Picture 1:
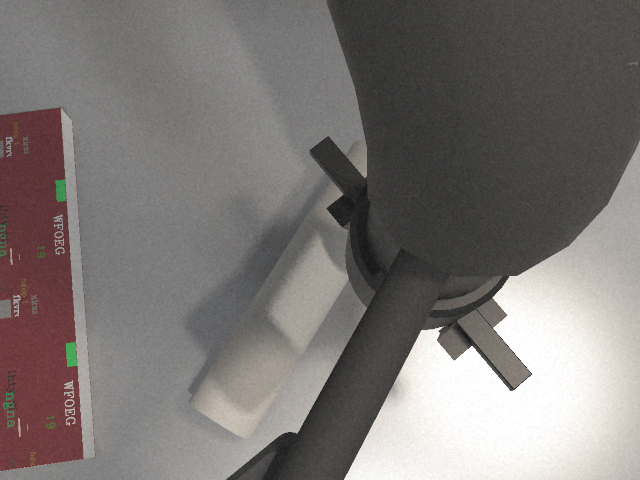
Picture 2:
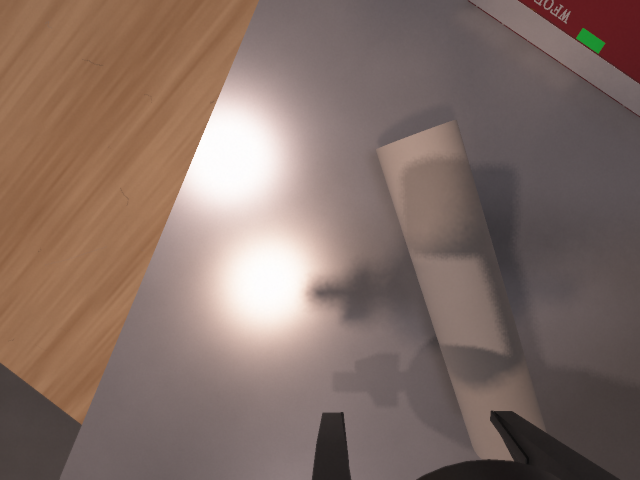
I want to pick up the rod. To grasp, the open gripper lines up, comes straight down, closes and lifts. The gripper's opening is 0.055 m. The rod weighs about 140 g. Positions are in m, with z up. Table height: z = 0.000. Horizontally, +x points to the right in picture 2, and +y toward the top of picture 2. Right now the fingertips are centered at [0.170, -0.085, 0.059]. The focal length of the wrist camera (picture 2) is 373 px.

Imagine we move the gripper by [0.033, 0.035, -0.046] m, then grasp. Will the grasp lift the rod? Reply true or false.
true

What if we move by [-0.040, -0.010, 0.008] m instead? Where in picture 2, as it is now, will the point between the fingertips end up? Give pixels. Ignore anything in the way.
[308, 454]
